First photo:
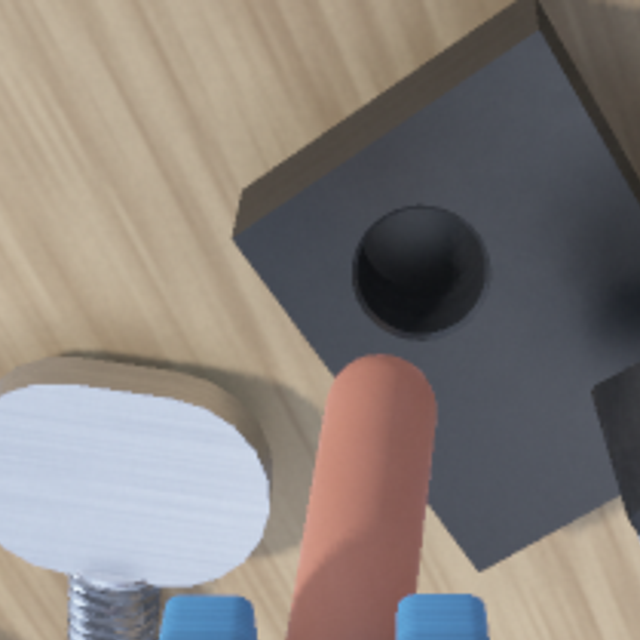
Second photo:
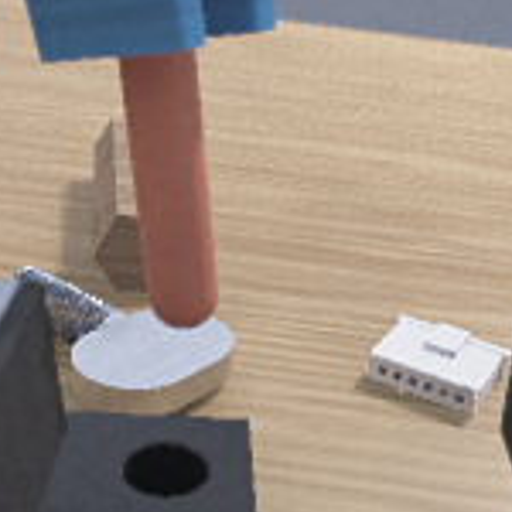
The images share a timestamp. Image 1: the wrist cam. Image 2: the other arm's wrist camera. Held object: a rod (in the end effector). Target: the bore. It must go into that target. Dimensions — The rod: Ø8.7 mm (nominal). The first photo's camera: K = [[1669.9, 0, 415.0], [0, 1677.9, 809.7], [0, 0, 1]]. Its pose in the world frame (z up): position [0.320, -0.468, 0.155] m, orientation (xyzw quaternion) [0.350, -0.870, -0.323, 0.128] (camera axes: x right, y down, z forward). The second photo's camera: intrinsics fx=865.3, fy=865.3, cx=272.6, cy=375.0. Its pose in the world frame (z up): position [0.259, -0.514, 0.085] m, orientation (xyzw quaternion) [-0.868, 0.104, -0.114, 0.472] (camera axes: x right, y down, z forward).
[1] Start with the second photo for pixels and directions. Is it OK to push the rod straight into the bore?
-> No. Tilt the rod's back end 9° to the right and 11° toward the viewer, pivoting on its tip. Move the rod 1.9 mm to the left and 2.1 mm toward the viewer. Then slide it straight in.
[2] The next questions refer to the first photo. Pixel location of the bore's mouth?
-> [421, 274]
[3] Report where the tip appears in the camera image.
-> [386, 375]
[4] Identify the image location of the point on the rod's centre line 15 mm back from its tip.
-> [367, 510]
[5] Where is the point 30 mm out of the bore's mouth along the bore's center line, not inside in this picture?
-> [420, 439]
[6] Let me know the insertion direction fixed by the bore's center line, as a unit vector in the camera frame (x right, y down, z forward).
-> [0.00, -0.65, 0.76]
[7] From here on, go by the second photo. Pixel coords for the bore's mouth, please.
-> [165, 467]
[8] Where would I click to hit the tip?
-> [187, 327]
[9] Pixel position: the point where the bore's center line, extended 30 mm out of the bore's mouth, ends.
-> [174, 263]
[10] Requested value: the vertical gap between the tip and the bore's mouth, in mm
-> 20.4 mm
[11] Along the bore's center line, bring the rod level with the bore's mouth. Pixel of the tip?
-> [180, 458]
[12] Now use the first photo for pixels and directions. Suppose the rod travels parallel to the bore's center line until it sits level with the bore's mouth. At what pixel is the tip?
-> [390, 270]
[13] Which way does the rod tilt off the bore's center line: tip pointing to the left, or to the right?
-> right
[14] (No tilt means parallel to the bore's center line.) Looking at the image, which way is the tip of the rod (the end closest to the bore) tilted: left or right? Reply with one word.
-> right
